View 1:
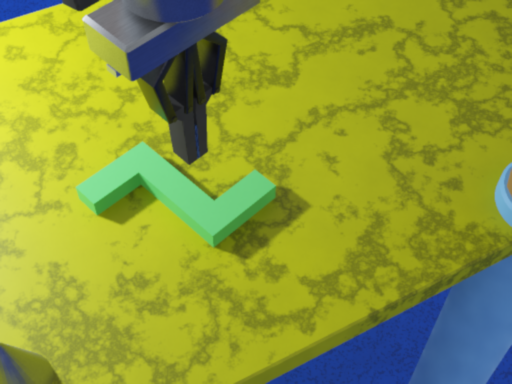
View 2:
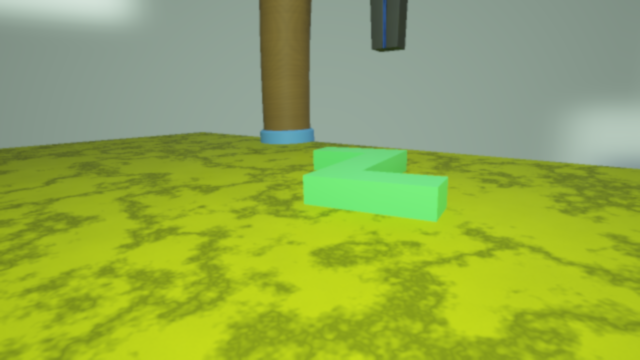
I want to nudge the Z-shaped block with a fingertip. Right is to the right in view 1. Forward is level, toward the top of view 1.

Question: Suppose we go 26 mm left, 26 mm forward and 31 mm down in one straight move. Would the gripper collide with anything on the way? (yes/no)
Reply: no
